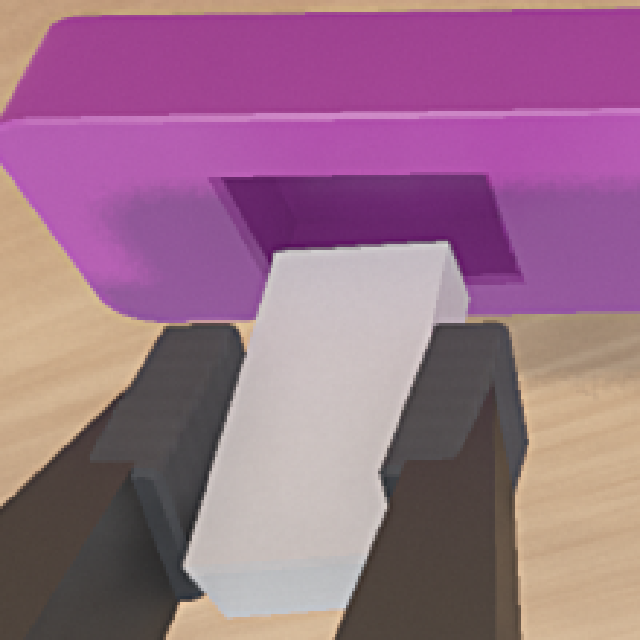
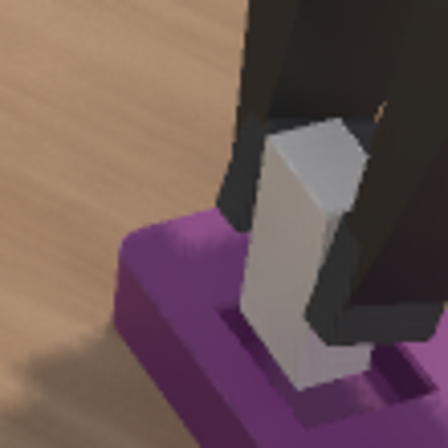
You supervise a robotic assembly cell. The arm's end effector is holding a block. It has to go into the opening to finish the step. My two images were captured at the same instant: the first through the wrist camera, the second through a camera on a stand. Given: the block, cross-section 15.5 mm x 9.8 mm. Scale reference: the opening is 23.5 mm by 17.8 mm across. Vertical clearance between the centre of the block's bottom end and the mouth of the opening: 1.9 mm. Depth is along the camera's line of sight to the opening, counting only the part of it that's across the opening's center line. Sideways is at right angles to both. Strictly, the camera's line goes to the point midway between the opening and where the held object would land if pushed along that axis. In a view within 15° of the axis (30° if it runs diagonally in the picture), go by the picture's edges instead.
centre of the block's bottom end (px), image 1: [376, 271]
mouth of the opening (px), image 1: [374, 233]
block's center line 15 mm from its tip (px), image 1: [340, 425]
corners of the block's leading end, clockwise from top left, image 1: [284, 250], [444, 241], [463, 290], [310, 300]
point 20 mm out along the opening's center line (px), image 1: [314, 442]
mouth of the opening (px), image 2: [325, 348]
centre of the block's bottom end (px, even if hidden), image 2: [302, 342]
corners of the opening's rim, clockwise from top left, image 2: [218, 307], [343, 273], [434, 389], [306, 425]
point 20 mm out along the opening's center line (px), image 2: [344, 222]
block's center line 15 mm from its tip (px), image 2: [318, 251]
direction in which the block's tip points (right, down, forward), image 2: [-0.06, 0.62, 0.78]
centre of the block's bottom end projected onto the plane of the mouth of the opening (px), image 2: [300, 354]
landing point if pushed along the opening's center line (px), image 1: [381, 253]

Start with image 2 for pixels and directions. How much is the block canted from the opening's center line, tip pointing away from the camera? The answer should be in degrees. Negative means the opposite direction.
+2

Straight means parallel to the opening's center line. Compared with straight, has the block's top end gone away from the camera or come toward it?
Toward

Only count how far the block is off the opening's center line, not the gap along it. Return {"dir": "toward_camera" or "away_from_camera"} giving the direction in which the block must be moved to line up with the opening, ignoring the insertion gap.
{"dir": "away_from_camera"}

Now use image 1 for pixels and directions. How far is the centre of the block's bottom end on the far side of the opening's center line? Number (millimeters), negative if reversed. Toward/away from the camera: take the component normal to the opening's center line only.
+3.2

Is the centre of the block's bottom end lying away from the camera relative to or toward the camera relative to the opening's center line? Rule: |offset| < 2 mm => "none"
away
